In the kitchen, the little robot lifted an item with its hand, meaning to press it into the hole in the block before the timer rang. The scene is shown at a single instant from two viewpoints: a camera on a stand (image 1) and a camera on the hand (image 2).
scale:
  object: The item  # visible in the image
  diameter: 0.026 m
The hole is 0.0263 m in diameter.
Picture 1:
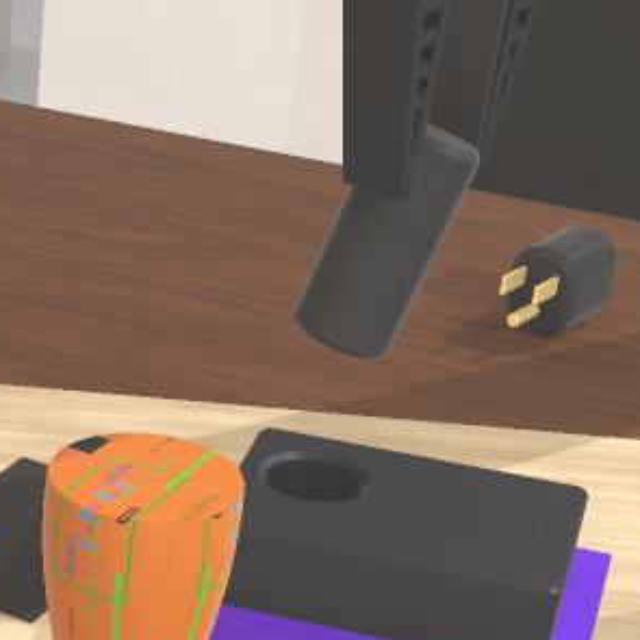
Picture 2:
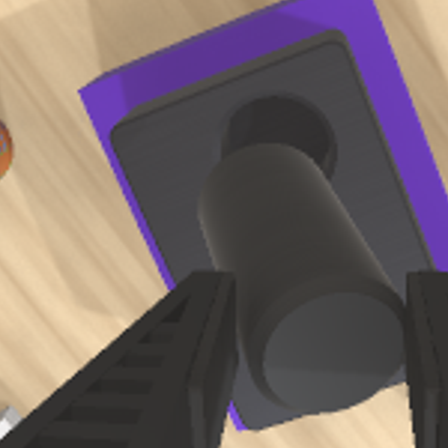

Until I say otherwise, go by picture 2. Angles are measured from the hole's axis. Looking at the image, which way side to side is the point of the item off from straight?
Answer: Left
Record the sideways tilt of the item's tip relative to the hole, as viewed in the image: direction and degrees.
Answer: Left, 16°
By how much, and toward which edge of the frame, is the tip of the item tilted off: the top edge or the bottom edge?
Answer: 9° toward the top edge
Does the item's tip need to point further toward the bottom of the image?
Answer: Yes
